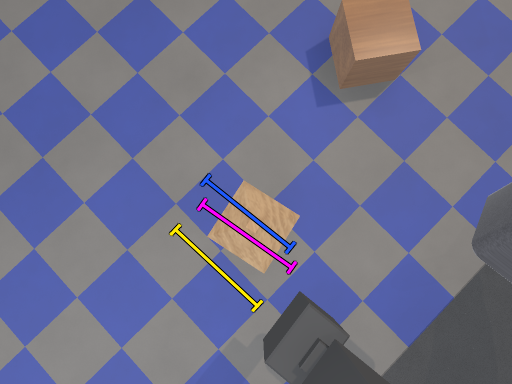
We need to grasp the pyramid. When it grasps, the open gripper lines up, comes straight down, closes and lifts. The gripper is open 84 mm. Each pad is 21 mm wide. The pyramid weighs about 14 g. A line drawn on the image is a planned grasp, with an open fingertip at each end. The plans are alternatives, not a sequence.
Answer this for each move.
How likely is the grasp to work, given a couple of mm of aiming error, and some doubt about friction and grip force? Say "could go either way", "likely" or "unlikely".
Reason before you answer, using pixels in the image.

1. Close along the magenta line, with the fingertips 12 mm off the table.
Open fingertips: (202, 204) and (291, 267)
Way in: clear.
The fingers overlap it by 8 mm from their tips.
They meet a corner or a slope.
That's too steep for friction to hold.
Answer: unlikely

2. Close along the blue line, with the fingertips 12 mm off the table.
Open fingertips: (205, 180) and (290, 247)
Way in: clear.
The fingers overlap it by 8 mm from their tips.
They meet a corner or a slope.
That's too steep for friction to hold.
Answer: unlikely
